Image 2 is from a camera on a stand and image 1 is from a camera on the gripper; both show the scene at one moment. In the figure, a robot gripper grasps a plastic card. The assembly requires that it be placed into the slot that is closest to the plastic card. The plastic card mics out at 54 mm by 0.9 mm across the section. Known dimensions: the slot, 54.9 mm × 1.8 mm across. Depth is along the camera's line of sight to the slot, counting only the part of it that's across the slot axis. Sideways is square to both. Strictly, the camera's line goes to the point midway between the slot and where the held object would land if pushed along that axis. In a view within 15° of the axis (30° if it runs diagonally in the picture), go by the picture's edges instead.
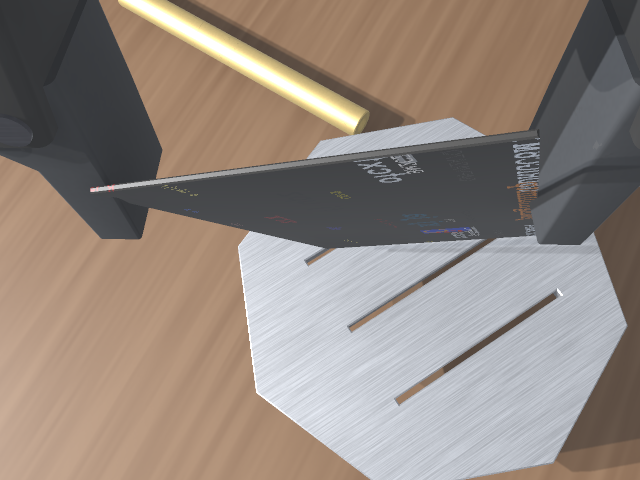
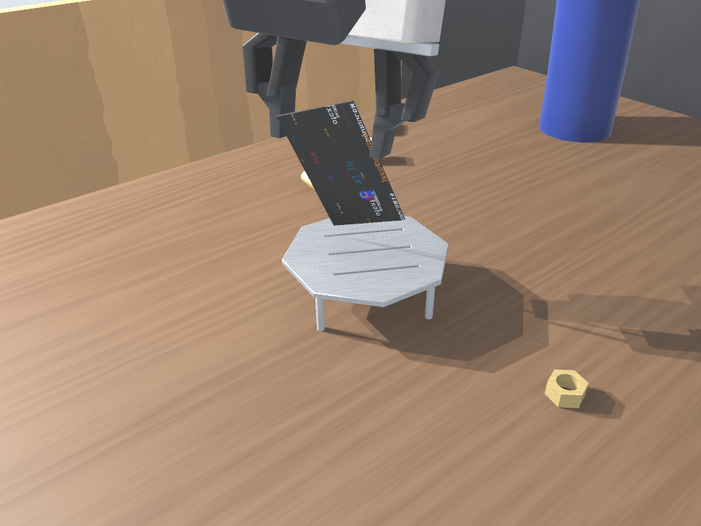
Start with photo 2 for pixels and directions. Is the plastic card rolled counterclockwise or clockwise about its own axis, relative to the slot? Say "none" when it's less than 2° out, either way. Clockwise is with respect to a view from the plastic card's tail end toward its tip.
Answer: clockwise

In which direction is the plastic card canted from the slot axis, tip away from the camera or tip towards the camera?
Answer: away

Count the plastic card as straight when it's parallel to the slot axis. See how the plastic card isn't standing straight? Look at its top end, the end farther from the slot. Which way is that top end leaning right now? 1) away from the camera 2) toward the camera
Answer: 2

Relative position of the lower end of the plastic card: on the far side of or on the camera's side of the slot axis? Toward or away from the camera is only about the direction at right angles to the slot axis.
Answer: far side

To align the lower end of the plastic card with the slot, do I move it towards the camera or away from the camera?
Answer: towards

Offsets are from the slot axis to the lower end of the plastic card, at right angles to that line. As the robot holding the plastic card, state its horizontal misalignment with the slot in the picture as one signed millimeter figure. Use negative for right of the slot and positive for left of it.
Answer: +1 mm

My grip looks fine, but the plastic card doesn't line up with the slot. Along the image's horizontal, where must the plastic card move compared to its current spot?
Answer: To the right of it.

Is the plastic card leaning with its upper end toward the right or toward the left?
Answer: Its upper end is leaning toward the left.

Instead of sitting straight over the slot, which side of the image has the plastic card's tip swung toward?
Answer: Right

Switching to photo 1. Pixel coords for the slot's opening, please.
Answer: [430, 277]

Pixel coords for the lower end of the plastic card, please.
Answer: [424, 241]

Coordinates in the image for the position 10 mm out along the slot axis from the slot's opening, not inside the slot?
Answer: [435, 267]

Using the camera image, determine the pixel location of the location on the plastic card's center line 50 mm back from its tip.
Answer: [369, 213]

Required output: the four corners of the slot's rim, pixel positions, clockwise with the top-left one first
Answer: [350, 325], [503, 226], [507, 231], [353, 330]

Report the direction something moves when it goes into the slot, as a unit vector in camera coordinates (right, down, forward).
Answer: [0.05, 0.32, 0.95]

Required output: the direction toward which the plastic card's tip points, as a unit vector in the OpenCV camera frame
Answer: [0.37, 0.10, 0.92]

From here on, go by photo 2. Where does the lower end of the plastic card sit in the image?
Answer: [368, 222]

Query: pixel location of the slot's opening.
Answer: [370, 250]

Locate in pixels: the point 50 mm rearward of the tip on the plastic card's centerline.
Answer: [338, 159]

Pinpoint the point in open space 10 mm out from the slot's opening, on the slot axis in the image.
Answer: [370, 237]

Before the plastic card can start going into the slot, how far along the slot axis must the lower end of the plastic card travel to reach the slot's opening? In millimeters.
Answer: 17 mm

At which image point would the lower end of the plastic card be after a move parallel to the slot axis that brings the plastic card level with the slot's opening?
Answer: [368, 245]

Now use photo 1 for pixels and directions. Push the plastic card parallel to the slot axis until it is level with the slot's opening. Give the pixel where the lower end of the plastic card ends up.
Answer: [416, 260]

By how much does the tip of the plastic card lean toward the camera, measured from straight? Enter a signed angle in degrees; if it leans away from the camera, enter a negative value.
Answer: -20°

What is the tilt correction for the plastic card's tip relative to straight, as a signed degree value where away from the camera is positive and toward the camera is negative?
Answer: -20°
